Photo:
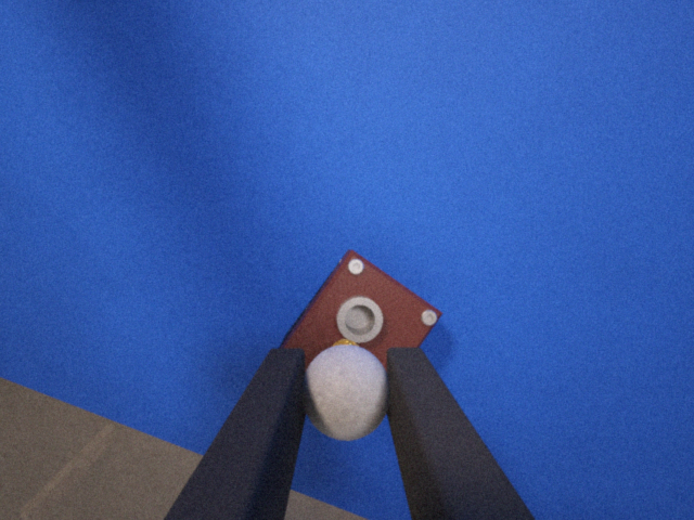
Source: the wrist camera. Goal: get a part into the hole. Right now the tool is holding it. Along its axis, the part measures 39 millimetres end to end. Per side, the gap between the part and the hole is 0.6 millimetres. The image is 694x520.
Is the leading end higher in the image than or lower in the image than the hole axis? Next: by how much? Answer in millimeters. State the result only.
8.0 mm lower
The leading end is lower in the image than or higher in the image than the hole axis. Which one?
lower
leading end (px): x=345, y=354
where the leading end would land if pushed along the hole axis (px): x=342, y=338
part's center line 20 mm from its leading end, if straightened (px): x=349, y=375
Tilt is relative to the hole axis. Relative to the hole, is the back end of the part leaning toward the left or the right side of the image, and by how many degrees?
Toward the left side, 3 degrees
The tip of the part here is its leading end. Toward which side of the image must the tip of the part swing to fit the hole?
Left
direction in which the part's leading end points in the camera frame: [0.02, -0.09, 1.00]
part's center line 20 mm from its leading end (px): x=345, y=379
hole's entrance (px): x=360, y=320
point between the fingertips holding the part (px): x=345, y=381
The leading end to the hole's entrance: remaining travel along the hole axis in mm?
Can't tell exactly from nearly end-on: roughly 10 to 25 mm. A side view would help.
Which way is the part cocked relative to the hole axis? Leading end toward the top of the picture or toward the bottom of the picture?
up
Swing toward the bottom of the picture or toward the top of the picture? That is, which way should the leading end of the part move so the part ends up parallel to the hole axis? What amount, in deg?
4° down
